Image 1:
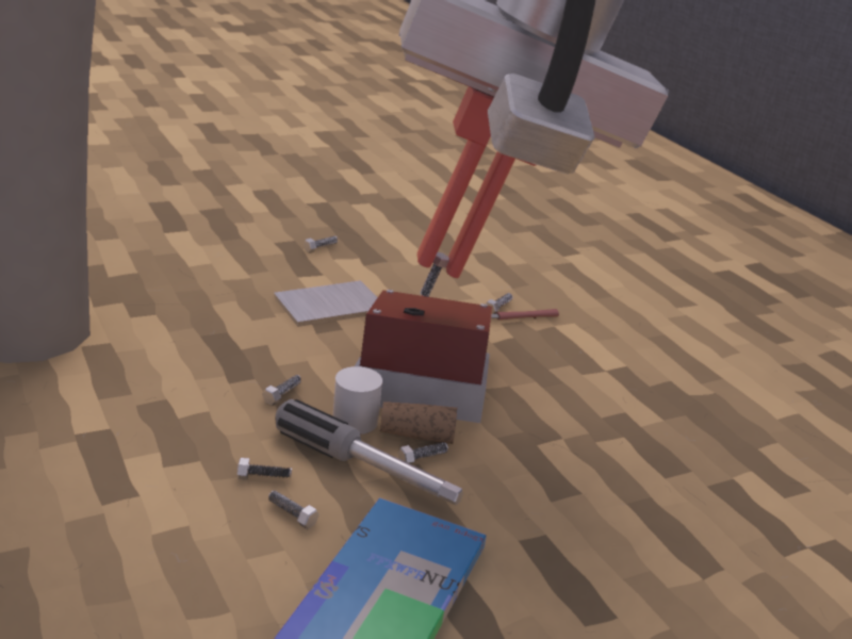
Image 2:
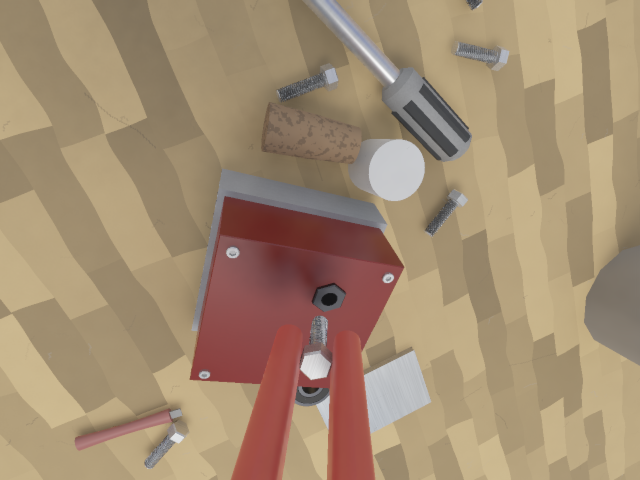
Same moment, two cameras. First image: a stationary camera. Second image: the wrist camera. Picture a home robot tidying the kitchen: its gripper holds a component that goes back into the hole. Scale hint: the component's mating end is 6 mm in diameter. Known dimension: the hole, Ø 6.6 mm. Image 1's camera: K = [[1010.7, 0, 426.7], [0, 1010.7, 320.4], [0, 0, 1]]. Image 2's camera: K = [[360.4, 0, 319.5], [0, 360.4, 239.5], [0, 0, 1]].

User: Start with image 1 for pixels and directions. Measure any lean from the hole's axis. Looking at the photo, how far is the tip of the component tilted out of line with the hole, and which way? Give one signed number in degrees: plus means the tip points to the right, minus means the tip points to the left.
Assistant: -16°

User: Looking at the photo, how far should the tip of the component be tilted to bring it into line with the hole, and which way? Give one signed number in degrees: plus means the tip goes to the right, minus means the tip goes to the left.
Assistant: 16°

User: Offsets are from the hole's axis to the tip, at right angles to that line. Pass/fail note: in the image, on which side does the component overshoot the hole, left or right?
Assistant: Right

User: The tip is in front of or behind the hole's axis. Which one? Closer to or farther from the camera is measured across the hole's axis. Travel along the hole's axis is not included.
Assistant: Behind

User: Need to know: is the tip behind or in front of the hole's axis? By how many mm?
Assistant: Behind, 3.6 mm

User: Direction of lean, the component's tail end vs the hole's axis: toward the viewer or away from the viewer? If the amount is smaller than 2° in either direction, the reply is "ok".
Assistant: Toward

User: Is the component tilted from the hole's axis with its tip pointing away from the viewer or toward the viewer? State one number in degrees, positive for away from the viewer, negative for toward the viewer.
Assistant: 12
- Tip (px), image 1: (424, 294)
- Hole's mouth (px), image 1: (414, 310)
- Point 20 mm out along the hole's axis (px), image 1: (418, 277)
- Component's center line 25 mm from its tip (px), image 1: (441, 258)
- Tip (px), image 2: (319, 322)
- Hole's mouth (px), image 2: (329, 299)
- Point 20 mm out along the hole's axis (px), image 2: (340, 337)
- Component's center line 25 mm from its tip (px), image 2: (315, 362)
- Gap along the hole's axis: 9.3 mm
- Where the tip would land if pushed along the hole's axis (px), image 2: (315, 305)
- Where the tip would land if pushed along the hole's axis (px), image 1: (422, 309)

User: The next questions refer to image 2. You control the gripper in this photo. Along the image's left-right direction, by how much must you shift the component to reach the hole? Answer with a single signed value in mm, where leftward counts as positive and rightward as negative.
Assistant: -5.7 mm
